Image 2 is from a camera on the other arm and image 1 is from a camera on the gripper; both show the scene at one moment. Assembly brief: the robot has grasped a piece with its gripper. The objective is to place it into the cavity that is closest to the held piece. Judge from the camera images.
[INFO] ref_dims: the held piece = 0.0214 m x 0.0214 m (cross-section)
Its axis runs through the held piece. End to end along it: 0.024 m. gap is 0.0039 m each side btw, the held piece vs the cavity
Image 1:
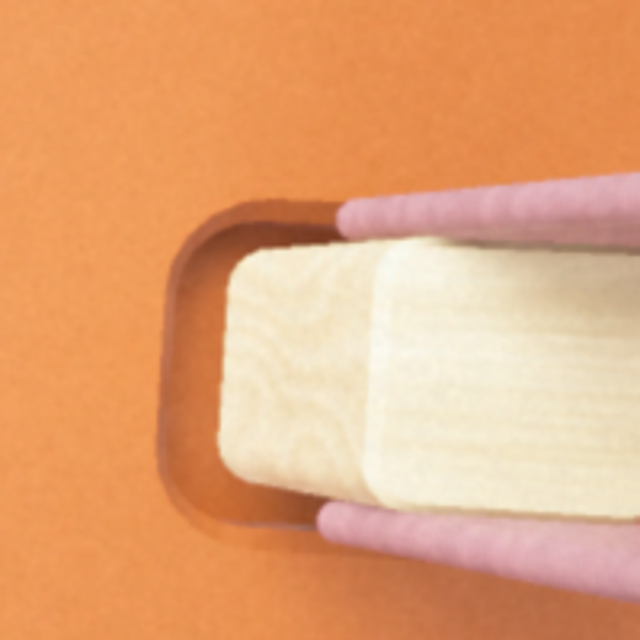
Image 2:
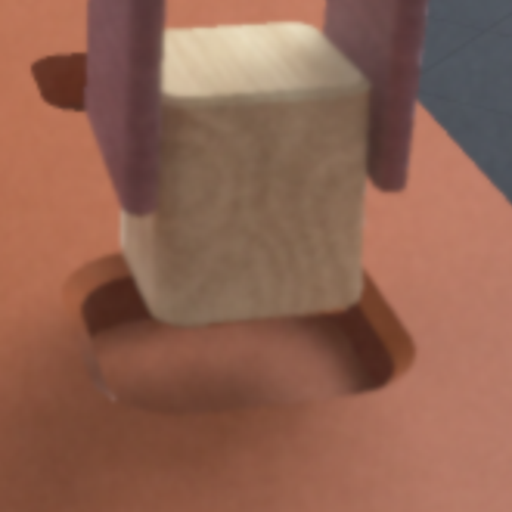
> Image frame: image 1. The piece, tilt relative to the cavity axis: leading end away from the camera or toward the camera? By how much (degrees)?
2.8° away

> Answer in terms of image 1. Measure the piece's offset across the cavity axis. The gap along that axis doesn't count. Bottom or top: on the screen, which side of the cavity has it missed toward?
top

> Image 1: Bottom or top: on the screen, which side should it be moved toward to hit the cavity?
bottom

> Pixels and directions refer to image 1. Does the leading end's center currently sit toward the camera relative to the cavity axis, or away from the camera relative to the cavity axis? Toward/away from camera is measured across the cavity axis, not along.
toward

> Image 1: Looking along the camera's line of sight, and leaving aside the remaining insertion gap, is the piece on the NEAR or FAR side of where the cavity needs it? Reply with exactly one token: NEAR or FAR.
NEAR
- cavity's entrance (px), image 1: [346, 379]
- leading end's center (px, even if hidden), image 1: [346, 371]
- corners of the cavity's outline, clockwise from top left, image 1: [191, 215], [523, 230], [503, 545], [172, 524]
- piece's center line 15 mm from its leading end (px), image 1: [452, 376]
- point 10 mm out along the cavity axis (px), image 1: [418, 383]
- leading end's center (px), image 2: [238, 277]
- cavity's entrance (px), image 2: [235, 317]
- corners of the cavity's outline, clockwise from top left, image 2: [69, 265], [327, 240], [417, 375], [123, 412]
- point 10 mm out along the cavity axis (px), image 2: [238, 231]
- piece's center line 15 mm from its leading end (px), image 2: [241, 141]
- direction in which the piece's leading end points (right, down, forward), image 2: [-0.03, 0.94, 0.35]
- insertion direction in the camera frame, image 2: [-0.05, 0.92, 0.39]
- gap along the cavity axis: 4 mm
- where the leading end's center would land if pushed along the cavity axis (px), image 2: [236, 307]
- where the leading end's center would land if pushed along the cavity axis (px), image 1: [322, 369]

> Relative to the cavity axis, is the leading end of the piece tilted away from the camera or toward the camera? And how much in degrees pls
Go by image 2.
2.6° toward

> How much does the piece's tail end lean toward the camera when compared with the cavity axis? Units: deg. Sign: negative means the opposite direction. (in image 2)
-2.6
